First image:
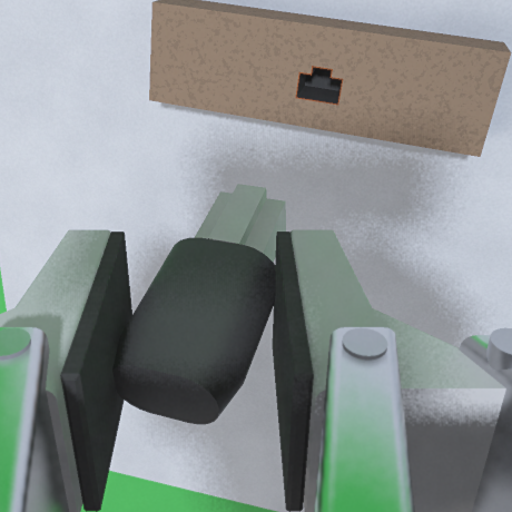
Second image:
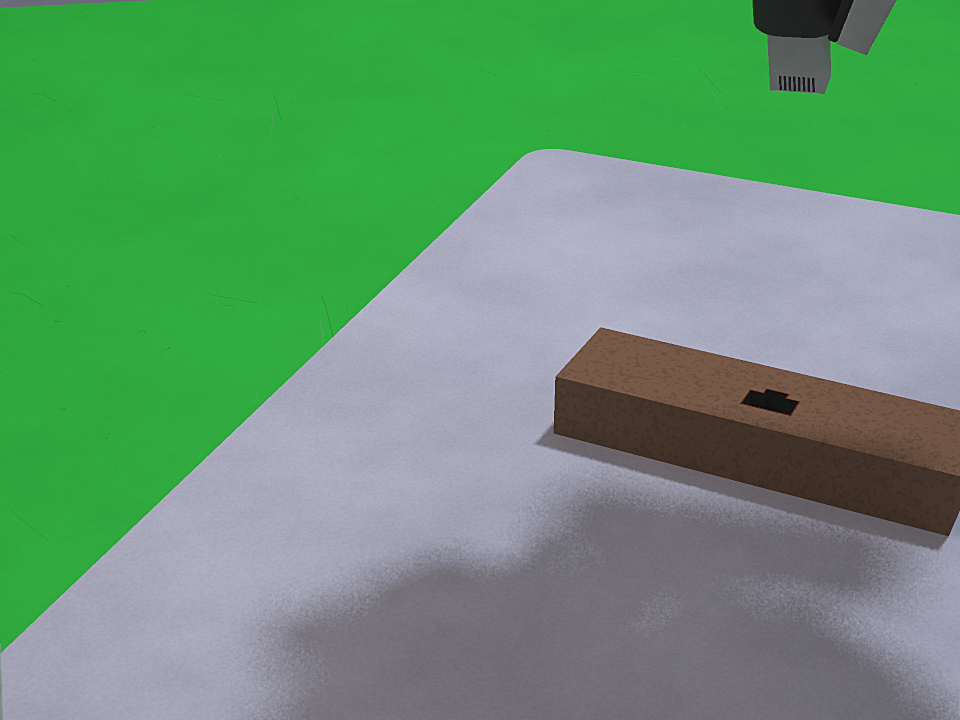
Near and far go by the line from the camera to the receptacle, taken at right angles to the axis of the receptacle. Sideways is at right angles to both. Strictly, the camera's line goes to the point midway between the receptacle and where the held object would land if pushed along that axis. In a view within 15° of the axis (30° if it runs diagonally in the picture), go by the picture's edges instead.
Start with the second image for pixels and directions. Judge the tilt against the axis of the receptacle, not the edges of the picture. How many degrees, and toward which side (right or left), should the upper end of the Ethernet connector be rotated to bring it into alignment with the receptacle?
6.6° to the right
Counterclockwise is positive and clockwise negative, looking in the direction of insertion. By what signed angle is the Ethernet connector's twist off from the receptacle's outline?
+5.3°
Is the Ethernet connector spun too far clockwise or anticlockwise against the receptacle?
anticlockwise
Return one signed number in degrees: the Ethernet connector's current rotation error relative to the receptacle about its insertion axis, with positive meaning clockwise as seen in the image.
-5.3
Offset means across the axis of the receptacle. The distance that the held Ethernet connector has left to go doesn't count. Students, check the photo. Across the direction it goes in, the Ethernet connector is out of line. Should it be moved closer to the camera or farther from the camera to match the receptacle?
Farther
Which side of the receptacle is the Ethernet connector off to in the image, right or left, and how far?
Left, 0.6 mm
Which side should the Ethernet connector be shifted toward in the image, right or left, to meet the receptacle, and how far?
Right, 0.6 mm
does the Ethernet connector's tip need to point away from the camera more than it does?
no
